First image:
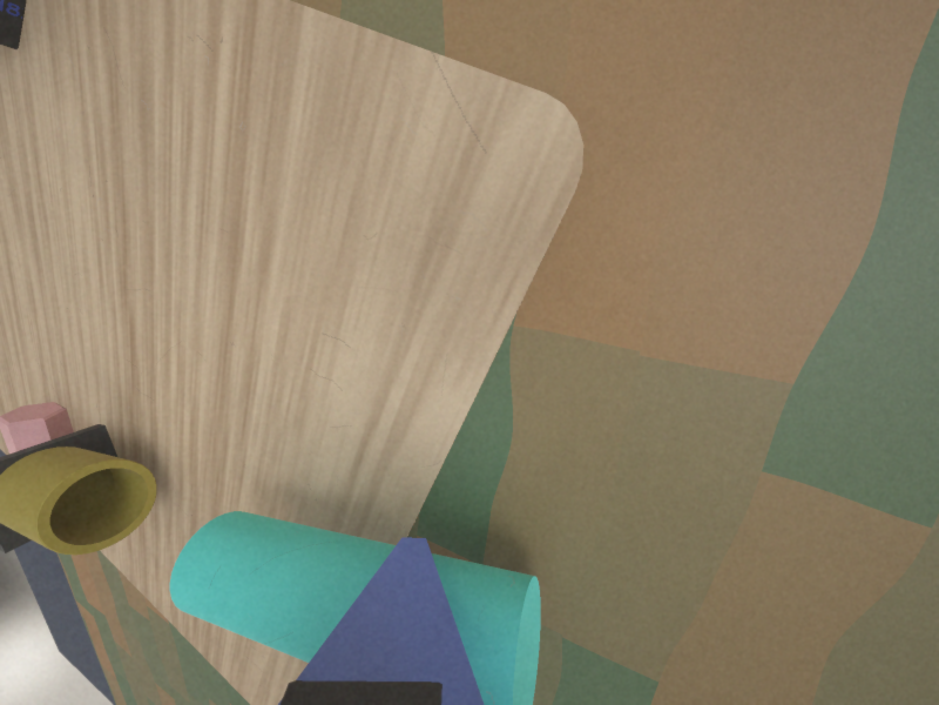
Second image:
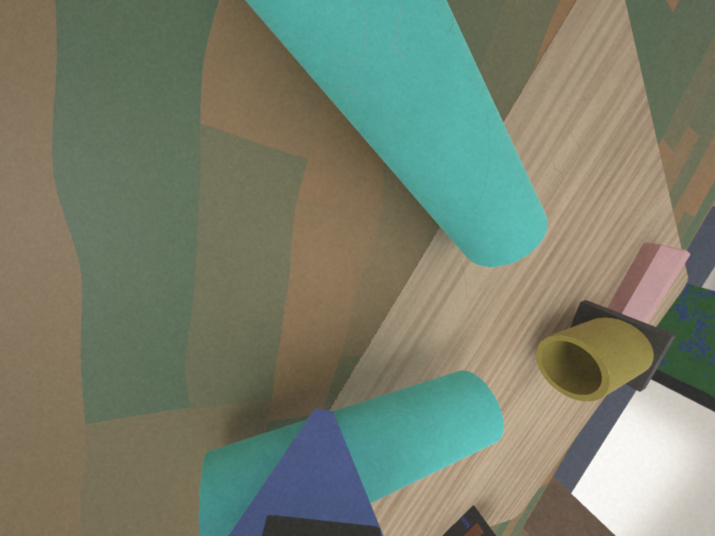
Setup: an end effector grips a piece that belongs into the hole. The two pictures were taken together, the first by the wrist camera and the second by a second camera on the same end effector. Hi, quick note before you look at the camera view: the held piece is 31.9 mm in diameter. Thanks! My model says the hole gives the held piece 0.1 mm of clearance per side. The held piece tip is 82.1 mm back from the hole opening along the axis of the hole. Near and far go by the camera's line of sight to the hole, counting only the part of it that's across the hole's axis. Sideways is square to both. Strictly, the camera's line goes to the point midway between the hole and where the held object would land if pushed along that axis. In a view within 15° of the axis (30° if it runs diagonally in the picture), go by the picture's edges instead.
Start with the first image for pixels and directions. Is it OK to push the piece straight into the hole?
Not yet. Swing the piece's back end 2° toward the bottom of the picture, pivoting on its tip. Shift the piece 3.0 mm toward the top of the picture and 4.8 mm to the near side. Then push it straight in.
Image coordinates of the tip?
(221, 559)
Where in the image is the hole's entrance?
(103, 505)
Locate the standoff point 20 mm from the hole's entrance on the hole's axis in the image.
(126, 513)
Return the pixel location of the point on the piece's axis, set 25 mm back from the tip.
(272, 574)
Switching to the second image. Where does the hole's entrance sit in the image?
(568, 367)
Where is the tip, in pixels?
(473, 405)
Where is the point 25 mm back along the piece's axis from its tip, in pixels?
(430, 422)
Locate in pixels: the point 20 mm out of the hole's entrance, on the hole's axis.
(549, 376)
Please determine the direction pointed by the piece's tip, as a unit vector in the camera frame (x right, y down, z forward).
[0.92, -0.10, 0.38]
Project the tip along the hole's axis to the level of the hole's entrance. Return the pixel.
(572, 359)
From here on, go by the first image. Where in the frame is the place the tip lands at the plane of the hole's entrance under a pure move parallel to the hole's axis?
(108, 515)
